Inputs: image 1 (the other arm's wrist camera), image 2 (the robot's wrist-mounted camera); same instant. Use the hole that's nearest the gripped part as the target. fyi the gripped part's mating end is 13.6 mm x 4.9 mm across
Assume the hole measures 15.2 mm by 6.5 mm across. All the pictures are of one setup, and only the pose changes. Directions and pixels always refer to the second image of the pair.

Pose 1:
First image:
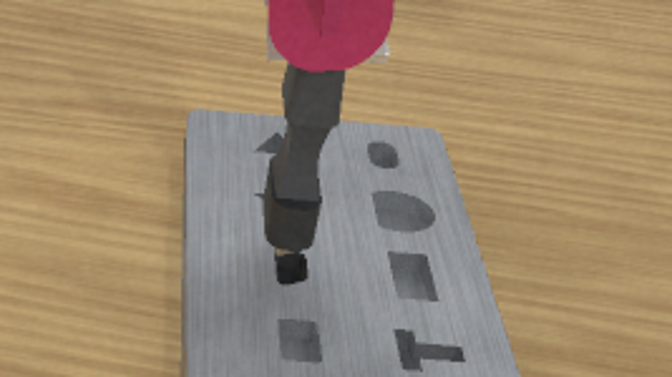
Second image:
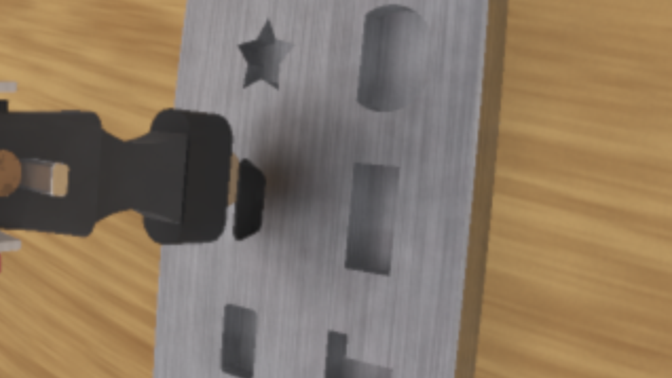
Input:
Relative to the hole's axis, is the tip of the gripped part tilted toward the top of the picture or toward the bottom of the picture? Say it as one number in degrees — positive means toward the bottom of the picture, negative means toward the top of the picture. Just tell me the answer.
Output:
-1
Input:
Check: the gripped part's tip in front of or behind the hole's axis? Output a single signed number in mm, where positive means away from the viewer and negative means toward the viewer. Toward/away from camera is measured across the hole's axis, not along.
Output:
1.9
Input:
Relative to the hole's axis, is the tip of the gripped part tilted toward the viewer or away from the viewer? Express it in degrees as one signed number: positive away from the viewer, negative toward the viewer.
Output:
0
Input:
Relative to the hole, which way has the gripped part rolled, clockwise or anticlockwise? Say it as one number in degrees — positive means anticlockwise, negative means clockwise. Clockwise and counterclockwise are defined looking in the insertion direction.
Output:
0

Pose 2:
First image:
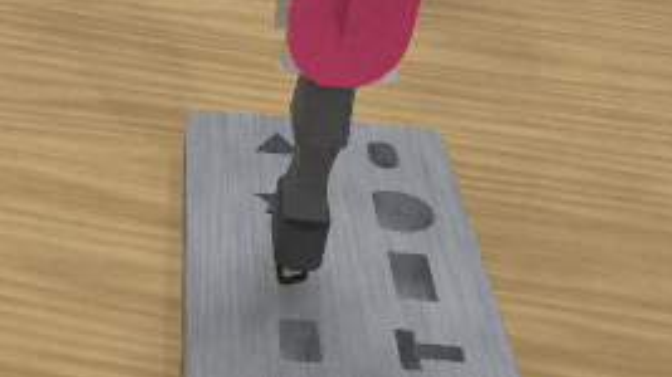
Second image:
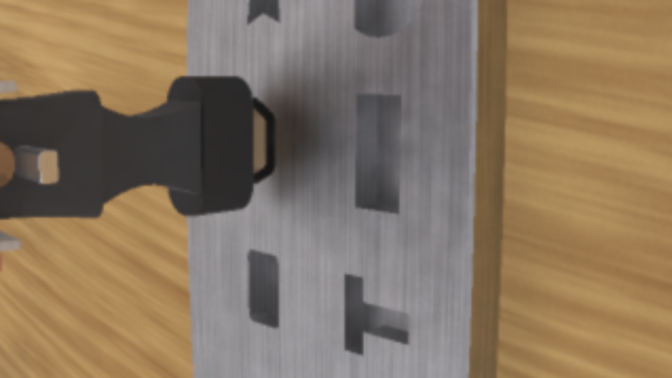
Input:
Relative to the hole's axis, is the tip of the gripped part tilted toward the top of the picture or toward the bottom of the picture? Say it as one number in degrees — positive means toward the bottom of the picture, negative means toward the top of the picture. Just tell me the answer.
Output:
0
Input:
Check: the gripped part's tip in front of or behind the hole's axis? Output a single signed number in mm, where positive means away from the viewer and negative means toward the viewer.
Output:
0.0
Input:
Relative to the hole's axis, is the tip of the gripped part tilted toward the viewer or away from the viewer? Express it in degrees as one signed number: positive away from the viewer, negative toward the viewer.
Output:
0
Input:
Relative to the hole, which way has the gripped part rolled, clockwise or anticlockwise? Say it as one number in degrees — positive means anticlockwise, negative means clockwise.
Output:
0
